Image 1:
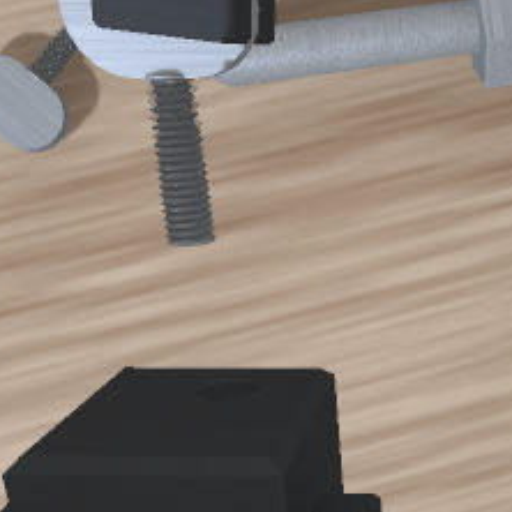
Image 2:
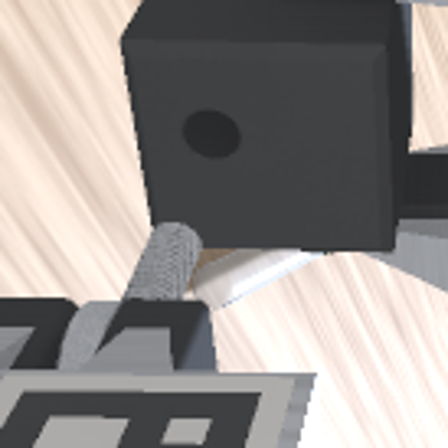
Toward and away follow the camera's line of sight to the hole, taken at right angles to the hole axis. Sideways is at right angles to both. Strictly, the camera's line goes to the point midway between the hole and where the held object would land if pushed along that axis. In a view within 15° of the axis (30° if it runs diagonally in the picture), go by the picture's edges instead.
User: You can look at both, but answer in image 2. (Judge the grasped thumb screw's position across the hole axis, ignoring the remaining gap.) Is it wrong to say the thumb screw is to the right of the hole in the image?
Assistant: No

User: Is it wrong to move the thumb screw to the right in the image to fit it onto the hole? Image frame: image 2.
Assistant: Yes

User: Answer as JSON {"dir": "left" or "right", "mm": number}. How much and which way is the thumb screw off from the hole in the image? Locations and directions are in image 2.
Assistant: {"dir": "right", "mm": 0.6}

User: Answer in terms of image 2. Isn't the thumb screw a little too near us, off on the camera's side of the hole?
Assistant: No
